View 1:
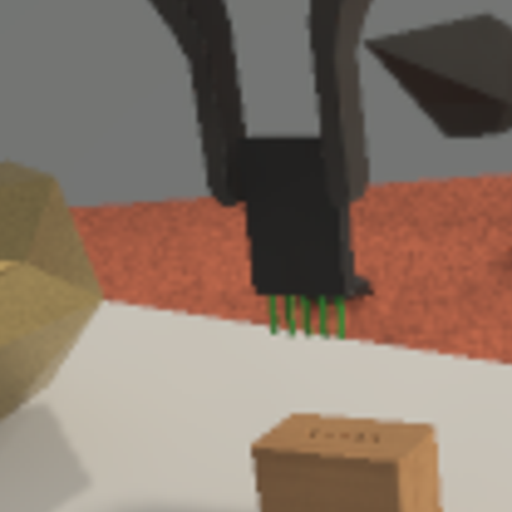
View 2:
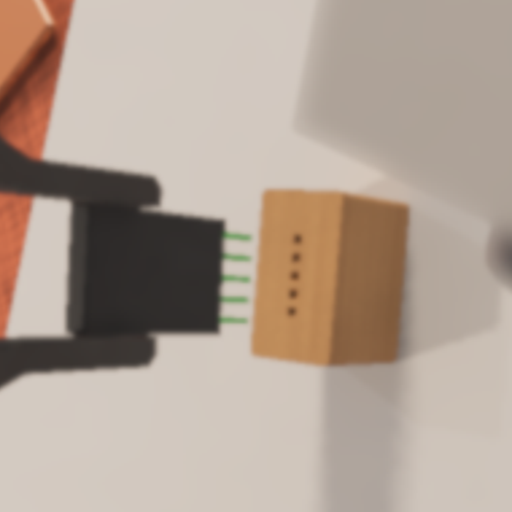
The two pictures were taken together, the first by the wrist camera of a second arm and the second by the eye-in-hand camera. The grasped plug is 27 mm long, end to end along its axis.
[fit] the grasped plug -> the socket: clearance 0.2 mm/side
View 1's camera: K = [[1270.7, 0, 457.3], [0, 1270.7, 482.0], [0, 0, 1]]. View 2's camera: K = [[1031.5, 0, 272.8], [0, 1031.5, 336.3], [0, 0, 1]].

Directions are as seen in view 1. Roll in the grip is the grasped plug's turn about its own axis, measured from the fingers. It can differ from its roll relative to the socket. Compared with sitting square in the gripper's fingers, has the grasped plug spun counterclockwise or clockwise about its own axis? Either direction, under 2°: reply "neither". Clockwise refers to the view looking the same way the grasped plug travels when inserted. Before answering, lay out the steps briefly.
Across its tip, its midline runs from (272,334) to (344,338)
Square in the fingers, that would run from (272,334) to (344,338)
So it's rolled about 0°
Answer: neither
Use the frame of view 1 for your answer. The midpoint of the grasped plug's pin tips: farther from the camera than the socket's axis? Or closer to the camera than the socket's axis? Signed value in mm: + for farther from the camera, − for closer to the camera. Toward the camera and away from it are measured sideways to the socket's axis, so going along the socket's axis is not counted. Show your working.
View 1: tip at (308,336), socket at (343,435)
View 2: tip at (247,279), socket at (294,276)
Let g be the gap along the axis, d the offset away from view 1's camera, and s the offset to the right in view 1
s ≈ -3.3 mm
In view 1 it looks 14.0 mm out along the axis: 0.93 g + 0.37 d = 14.0
In view 2 it looks 0.8 mm across the axis (down is positive): 0.47 d - 0.88 s = 0.8
Solving: g = 16.8 mm, d = -4.5 mm
Answer: -4.5
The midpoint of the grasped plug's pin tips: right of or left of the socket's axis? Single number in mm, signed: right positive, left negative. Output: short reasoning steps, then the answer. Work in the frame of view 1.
Tip at (308,336), socket at (343,435)
Gap along the axis ≈ 16.8 mm
Pushed straight in, it lands at (321,449)
Its miss has a component of 23.3 px left
Scale that way ≈ 6.98 px/mm
Offset = 23.3 / 6.98 = 3.3 mm
Answer: -3.3
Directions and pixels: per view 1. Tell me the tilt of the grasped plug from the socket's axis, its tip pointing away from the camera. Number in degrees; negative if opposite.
-2
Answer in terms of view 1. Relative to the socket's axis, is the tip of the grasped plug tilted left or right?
left
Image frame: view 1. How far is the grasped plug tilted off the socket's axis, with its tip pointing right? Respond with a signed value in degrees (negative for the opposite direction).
-2
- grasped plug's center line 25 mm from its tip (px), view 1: (291,149)
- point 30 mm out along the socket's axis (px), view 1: (321,231)
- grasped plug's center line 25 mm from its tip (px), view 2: (87,268)
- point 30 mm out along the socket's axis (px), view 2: (139,265)
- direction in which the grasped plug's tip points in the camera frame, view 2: [0.65, 0.00, 0.76]
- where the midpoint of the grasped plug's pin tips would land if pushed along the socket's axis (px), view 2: (326,284)
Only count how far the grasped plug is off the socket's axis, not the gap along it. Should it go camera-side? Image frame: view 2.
No.
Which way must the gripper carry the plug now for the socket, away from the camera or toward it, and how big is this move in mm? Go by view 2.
Away from the camera, 5.5 mm.
